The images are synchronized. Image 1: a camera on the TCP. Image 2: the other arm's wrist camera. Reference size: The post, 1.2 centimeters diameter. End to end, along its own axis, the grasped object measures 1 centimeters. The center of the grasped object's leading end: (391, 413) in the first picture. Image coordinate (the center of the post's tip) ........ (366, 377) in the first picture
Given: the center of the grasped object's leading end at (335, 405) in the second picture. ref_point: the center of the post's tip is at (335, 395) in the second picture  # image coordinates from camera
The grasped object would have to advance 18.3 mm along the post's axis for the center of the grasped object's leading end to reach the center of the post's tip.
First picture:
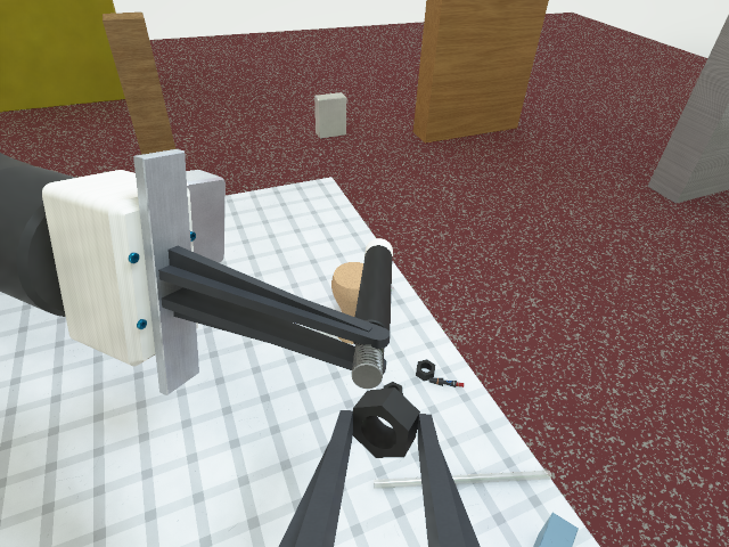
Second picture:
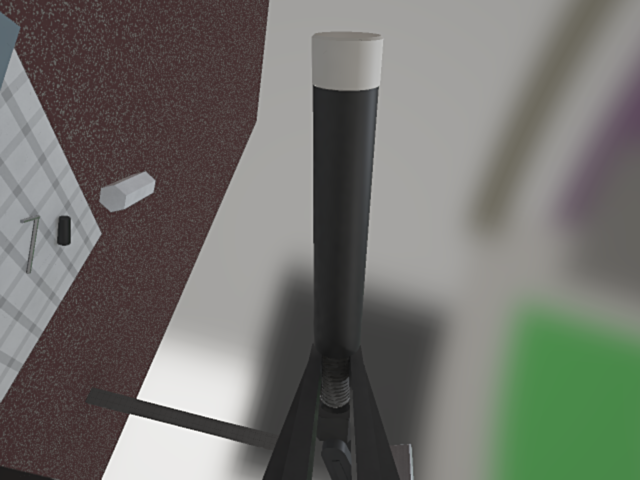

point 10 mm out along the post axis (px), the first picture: (365, 394)
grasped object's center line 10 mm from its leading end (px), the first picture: (378, 432)
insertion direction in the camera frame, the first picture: [0.05, -0.41, 0.91]
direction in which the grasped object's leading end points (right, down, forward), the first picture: [0.44, -0.36, 0.82]
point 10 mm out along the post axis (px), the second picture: (334, 412)
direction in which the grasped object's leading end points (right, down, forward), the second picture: [0.06, -0.99, -0.13]
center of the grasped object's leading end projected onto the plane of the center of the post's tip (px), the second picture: (336, 375)
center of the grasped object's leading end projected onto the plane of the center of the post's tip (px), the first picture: (392, 379)
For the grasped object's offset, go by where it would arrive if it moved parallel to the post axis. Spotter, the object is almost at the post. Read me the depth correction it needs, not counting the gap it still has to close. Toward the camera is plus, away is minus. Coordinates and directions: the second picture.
+9 mm
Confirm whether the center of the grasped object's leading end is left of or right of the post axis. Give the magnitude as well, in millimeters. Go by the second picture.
0 mm
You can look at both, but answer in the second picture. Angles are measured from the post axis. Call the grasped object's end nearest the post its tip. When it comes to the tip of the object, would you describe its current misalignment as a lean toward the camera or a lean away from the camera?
Away
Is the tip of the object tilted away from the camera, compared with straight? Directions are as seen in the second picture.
Yes
